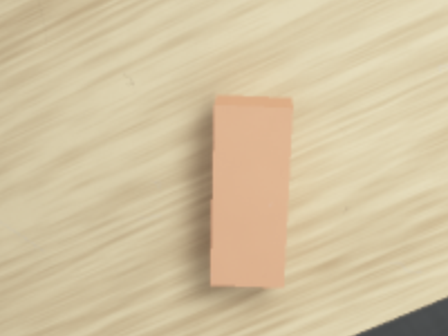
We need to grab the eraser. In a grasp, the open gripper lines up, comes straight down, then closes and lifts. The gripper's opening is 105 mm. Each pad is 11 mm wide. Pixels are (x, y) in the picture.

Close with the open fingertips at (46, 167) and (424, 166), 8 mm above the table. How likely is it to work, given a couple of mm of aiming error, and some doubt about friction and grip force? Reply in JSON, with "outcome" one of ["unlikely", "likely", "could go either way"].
{"outcome": "likely"}
